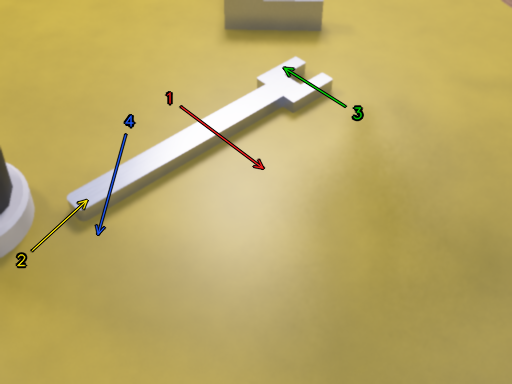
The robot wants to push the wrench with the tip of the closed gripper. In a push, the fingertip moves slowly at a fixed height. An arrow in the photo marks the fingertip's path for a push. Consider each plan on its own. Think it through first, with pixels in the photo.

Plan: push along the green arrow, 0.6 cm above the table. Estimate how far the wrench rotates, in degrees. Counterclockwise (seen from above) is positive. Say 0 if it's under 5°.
Center of mass: (216, 128)
Path: (345, 106) to (284, 68)
Looking along the push, its line passes 9.2 cm right of the center of mass.
Pushing on the right turns it counterclockwise.
Answer: 18

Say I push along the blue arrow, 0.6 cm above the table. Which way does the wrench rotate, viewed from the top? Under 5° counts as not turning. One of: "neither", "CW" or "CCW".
Center of mass: (216, 128)
Path: (125, 134) to (98, 234)
Looking along the push, its line passes 6.8 cm right of the center of mass.
Pushing on the right turns it counterclockwise.
Answer: CCW
